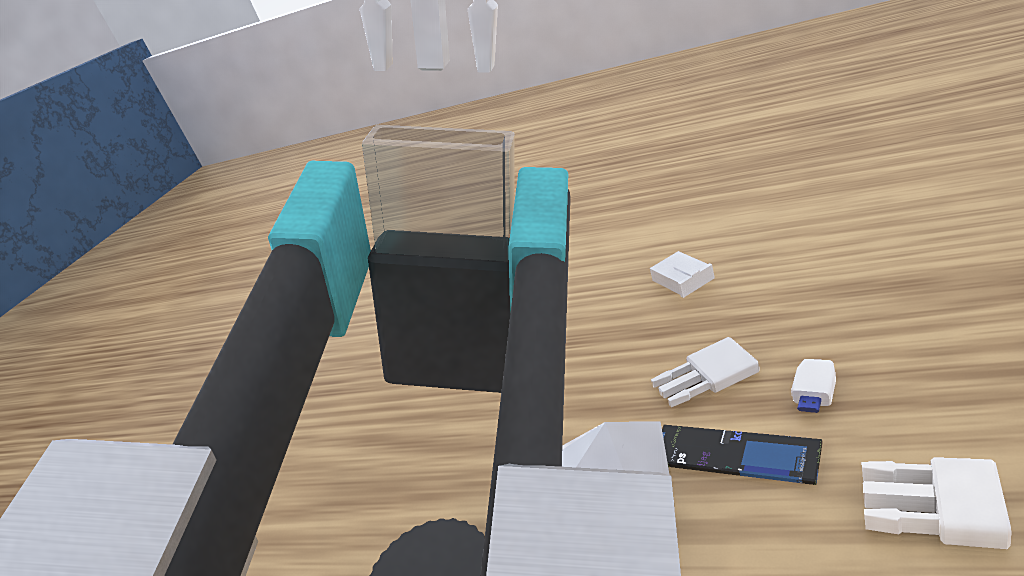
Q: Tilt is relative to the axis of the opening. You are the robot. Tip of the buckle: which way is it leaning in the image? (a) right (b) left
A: a
